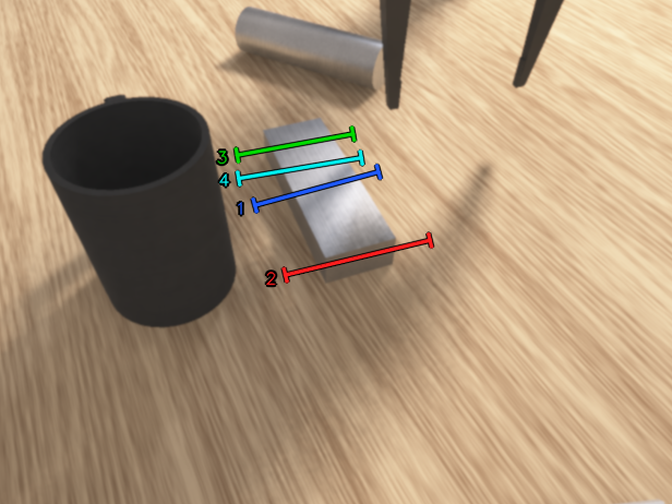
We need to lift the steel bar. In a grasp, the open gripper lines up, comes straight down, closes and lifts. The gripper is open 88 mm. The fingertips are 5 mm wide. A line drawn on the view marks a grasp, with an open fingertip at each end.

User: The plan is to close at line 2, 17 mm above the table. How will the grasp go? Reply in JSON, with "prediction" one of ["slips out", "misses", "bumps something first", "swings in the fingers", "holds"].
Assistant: {"prediction": "slips out"}
